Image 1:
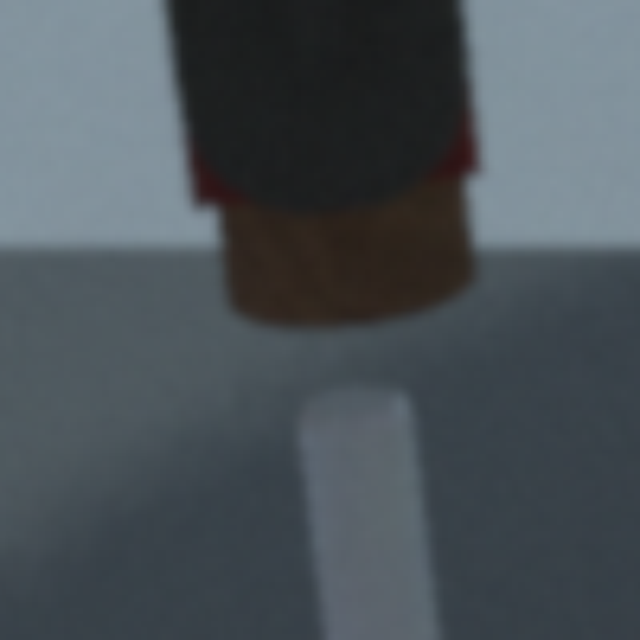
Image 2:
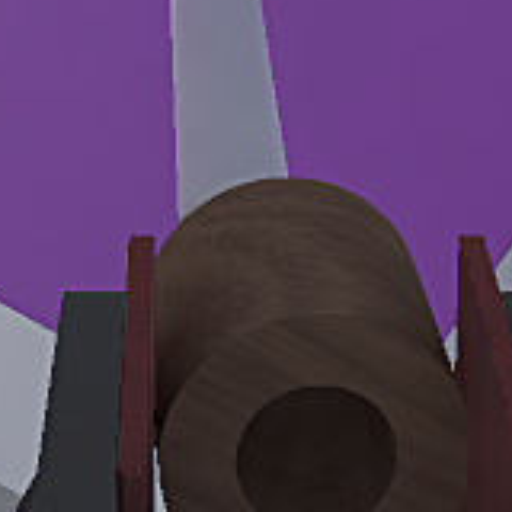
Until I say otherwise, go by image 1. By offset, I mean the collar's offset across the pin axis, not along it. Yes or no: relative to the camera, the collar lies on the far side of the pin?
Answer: Yes
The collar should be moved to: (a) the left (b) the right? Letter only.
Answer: a
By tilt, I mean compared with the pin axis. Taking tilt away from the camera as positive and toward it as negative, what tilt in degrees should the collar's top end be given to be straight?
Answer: -3°
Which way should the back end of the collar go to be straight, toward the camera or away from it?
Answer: Toward the camera, by 3°.
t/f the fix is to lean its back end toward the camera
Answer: true
